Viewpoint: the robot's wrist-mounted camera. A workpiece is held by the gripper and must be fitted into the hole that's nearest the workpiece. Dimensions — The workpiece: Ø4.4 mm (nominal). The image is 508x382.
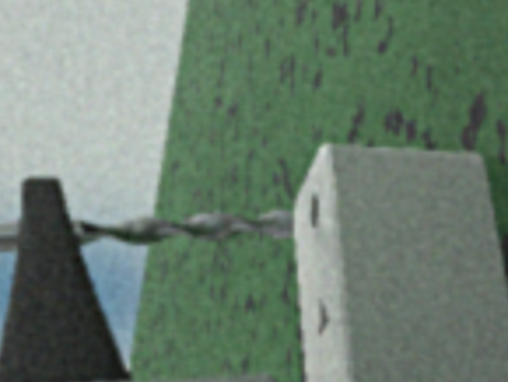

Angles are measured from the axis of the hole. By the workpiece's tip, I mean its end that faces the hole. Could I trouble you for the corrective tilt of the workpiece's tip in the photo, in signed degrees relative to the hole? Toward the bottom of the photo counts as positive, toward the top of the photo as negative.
+5°
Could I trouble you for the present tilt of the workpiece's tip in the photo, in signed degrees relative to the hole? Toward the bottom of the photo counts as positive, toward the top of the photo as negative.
-5°
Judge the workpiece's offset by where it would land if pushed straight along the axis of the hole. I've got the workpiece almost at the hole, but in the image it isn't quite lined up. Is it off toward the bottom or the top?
bottom
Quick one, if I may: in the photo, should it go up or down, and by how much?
Up, 2.0 mm
